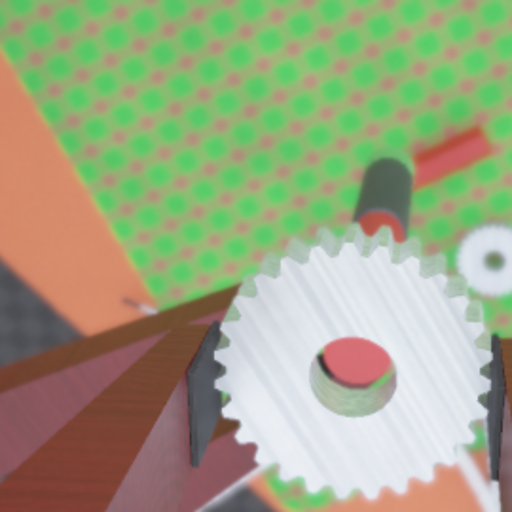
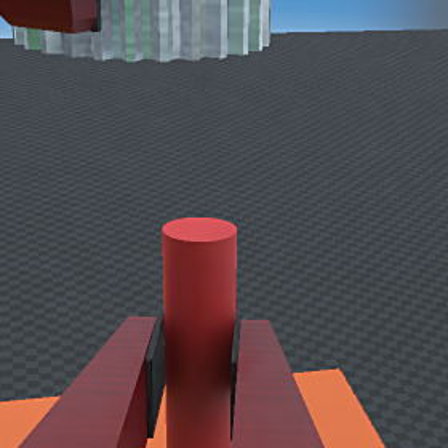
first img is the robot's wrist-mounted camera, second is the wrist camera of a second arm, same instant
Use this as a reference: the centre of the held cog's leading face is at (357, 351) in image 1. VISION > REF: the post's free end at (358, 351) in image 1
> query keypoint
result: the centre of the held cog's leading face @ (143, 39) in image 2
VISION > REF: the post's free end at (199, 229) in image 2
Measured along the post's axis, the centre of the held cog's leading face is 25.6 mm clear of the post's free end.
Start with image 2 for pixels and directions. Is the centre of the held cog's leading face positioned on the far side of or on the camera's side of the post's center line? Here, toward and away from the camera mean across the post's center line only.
Far side
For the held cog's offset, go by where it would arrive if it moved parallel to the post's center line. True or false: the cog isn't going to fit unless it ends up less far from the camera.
True
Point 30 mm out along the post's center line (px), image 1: (343, 436)
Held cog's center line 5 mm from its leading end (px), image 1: (355, 366)
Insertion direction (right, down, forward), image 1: [0.04, -0.41, 0.91]
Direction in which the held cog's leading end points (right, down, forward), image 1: [0.04, -0.41, 0.91]
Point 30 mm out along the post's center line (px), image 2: (199, 14)
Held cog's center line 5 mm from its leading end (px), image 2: (142, 1)
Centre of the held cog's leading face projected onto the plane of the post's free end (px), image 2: (147, 213)
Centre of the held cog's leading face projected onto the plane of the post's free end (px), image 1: (368, 288)
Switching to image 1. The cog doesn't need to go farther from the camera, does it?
Yes, it does.
